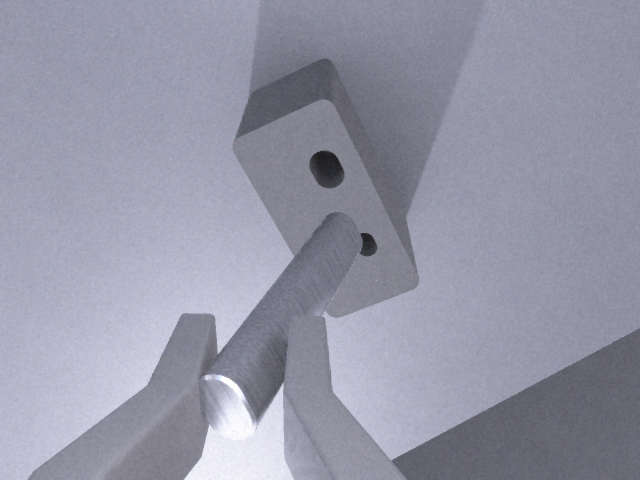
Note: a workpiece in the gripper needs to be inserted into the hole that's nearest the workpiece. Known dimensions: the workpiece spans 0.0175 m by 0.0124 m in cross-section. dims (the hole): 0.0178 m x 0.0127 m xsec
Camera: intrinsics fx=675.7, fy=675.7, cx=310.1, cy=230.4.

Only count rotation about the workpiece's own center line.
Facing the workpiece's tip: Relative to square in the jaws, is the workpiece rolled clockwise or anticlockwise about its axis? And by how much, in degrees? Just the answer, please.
clockwise, 29°
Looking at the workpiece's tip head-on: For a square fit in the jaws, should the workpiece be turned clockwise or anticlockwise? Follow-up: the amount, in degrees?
anticlockwise, 29°
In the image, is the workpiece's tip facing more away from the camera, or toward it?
away
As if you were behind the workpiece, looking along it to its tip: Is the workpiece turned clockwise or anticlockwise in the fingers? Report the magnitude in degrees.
anticlockwise, 29°
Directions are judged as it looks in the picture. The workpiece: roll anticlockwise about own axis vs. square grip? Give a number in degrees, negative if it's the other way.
29
